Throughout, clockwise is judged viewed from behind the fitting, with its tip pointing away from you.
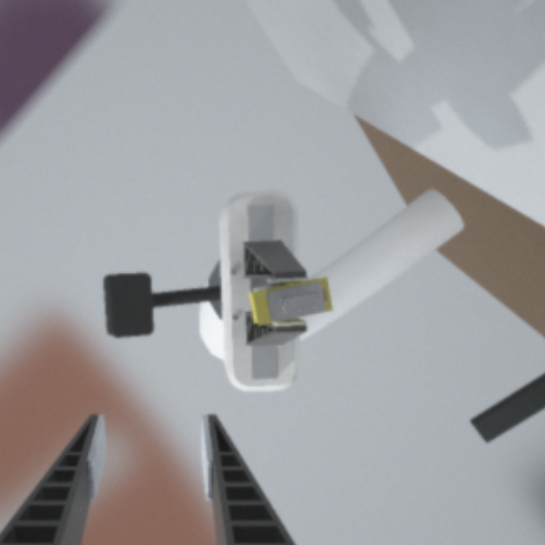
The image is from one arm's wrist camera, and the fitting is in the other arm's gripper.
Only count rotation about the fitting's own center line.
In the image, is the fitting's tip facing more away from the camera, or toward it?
Toward
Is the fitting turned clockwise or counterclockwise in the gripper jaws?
Clockwise
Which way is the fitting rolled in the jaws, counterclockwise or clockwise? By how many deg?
Clockwise, 9°
